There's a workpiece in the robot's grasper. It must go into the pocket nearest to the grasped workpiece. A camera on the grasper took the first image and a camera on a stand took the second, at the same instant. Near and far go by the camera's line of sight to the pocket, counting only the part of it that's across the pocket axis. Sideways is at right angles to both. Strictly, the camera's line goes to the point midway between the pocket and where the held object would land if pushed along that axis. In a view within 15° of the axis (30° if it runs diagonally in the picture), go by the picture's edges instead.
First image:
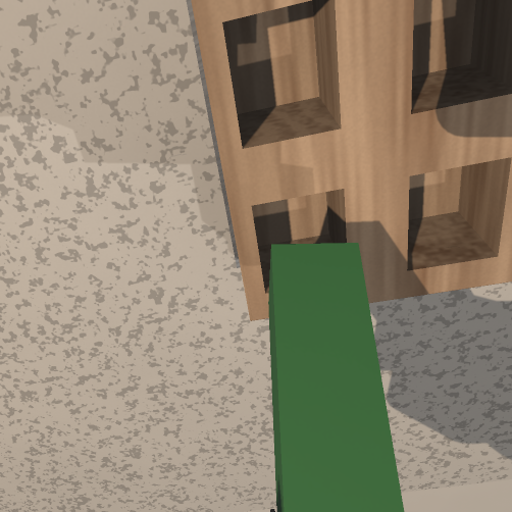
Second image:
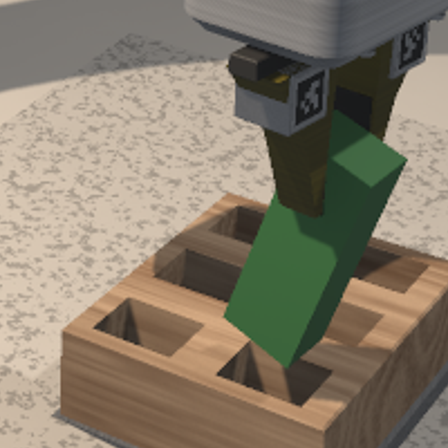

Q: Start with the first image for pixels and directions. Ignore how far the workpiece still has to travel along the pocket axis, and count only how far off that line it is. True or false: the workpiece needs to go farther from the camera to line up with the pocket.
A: True
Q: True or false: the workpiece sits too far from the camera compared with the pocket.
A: False
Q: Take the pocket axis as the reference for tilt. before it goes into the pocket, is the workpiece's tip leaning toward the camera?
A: yes
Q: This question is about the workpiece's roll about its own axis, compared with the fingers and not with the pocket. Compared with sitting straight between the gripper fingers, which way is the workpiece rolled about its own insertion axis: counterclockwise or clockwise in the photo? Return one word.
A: counterclockwise
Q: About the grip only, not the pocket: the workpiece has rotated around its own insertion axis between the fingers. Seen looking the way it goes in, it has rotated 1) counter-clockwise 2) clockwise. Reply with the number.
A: 1
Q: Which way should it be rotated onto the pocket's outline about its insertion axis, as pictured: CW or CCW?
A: CCW
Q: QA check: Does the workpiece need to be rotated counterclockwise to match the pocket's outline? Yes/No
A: Yes
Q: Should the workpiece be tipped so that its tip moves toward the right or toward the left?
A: Its tip should move toward the left.
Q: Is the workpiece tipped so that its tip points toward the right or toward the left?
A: Its tip points toward the right.
